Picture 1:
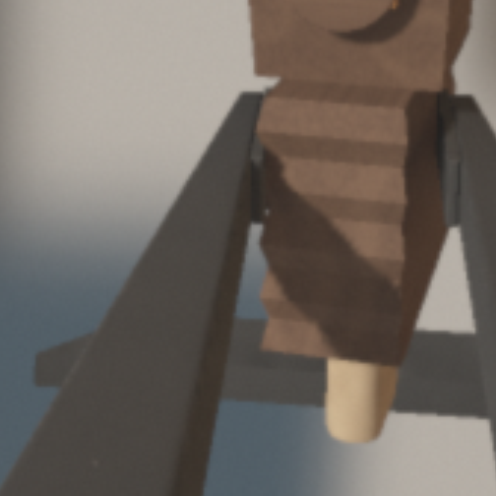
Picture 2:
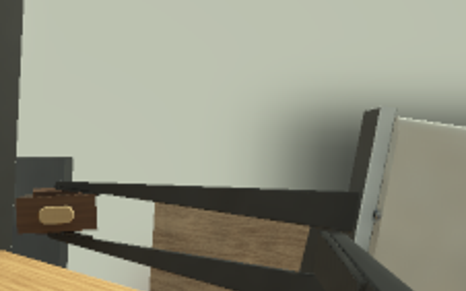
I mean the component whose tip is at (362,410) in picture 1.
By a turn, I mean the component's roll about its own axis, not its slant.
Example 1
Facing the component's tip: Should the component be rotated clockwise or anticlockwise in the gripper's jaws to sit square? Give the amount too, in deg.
Clockwise, 12.2 degrees

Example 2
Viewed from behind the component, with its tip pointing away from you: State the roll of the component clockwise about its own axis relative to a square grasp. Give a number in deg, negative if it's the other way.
12.2

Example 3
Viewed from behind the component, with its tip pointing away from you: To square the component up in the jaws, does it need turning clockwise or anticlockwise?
Anticlockwise

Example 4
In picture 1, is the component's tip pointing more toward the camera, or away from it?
Away
